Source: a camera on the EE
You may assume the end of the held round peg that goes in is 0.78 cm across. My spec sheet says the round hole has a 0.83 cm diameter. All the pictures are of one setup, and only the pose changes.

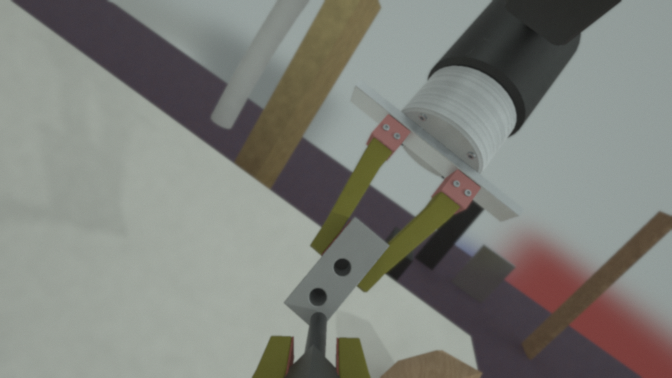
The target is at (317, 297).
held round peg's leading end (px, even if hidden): (318, 319)
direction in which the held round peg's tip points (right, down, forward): [0.00, 0.01, 1.00]

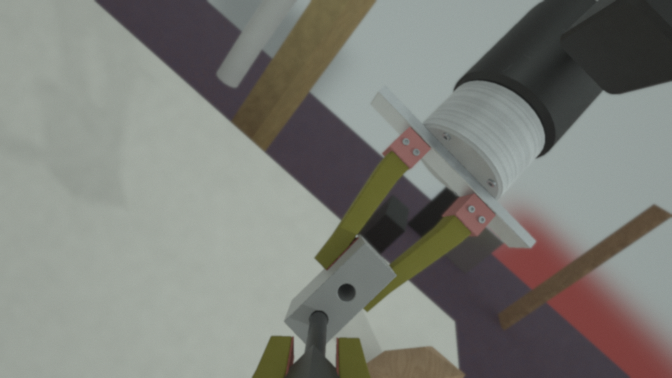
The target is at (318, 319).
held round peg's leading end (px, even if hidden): (318, 319)
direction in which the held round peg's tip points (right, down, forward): [0.00, 0.01, 1.00]

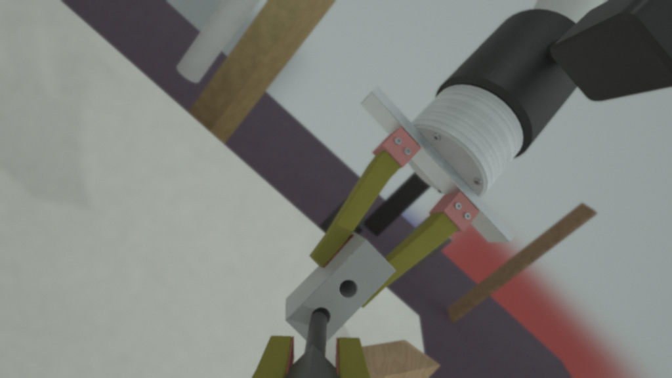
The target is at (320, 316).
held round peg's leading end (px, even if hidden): (318, 319)
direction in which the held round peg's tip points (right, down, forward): [0.00, 0.01, 1.00]

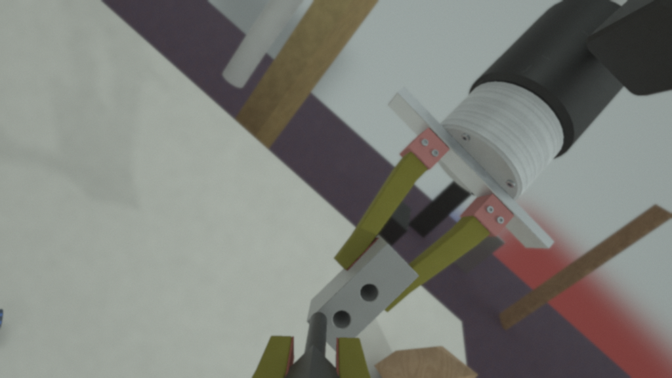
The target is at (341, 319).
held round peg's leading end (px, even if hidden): (318, 319)
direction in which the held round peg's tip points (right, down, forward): [0.00, 0.01, 1.00]
